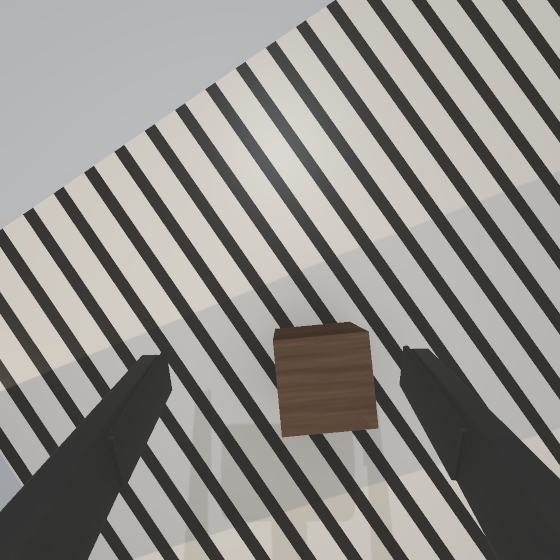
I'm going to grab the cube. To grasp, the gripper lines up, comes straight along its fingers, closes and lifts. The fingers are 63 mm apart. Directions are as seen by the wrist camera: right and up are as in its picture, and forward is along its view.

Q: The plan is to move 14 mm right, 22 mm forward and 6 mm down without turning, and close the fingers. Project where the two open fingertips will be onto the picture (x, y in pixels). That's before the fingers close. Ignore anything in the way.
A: [233, 371] and [419, 367]

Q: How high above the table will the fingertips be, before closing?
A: 33 mm

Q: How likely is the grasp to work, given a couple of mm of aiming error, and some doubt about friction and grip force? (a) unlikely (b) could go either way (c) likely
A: b

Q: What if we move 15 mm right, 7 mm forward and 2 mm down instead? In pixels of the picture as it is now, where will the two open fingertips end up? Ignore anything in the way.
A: [229, 371] and [443, 366]

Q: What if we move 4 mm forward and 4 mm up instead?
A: [174, 354] and [395, 348]

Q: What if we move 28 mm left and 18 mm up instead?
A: [68, 305] and [299, 299]
